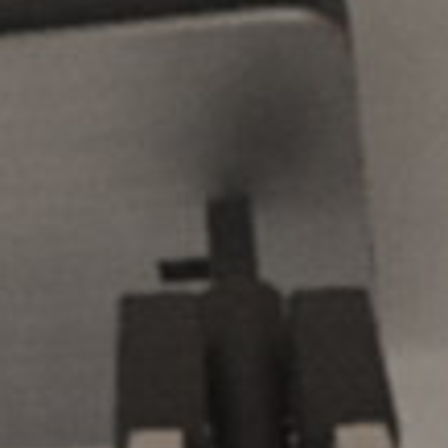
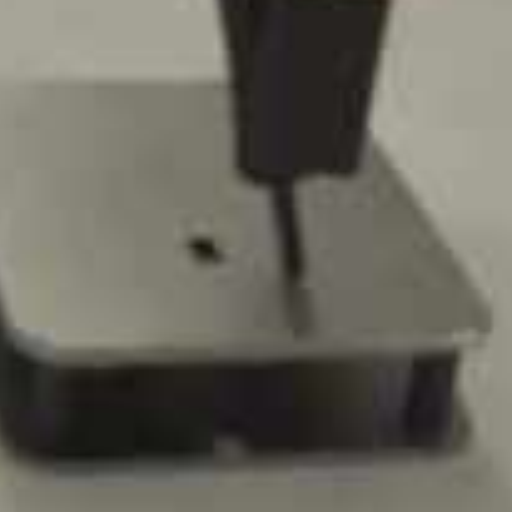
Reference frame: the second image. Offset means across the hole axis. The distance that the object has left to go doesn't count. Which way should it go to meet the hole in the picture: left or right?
Left

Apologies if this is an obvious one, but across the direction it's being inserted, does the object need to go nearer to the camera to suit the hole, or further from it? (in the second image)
further

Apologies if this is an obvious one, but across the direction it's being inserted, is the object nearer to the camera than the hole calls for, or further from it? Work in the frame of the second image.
nearer

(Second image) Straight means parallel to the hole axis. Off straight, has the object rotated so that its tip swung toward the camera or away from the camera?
Away from the camera

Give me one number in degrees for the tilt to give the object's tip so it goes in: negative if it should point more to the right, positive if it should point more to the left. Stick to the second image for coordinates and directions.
+13°
